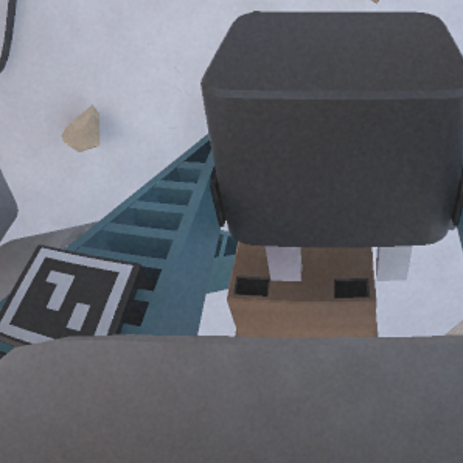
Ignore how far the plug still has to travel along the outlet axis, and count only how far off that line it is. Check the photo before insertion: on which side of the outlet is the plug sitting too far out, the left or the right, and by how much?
The right, 8.2 mm
